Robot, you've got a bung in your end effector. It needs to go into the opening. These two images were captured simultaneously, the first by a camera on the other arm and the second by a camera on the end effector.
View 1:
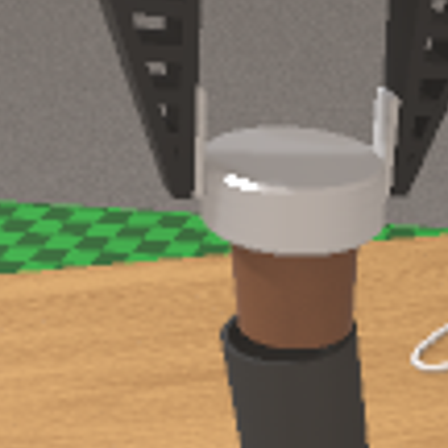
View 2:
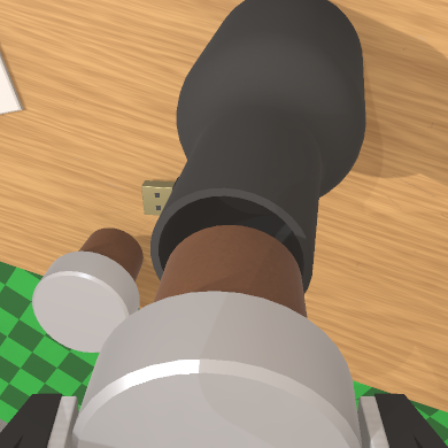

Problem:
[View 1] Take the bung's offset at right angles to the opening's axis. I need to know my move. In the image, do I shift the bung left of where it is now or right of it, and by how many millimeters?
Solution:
Left of it, 1.6 mm
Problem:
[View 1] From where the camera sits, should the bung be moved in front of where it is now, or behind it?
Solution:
behind
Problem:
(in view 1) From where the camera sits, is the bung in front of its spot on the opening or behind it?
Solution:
in front
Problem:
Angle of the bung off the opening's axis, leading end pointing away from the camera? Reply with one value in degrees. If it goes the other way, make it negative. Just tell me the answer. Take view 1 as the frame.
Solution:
-2
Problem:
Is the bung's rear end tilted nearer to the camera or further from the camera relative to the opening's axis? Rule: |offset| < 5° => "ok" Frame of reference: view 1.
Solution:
ok
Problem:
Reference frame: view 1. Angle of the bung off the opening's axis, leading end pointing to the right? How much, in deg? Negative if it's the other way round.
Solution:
-6
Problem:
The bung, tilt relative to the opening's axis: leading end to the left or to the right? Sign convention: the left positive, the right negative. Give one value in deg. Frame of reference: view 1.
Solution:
6
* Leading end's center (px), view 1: x=296, y=322
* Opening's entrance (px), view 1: x=289, y=329
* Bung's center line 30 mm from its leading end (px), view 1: x=294, y=187
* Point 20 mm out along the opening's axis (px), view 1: x=277, y=245
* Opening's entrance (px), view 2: x=229, y=260
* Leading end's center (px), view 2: x=232, y=283
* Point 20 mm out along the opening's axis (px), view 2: x=206, y=341
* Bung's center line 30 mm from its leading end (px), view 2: x=218, y=431
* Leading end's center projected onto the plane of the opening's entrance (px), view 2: x=235, y=272
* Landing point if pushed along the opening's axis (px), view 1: x=297, y=334
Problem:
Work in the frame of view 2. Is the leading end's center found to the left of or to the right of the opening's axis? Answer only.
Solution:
Right
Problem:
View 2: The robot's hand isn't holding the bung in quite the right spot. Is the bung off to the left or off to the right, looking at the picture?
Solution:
It's off to the right.
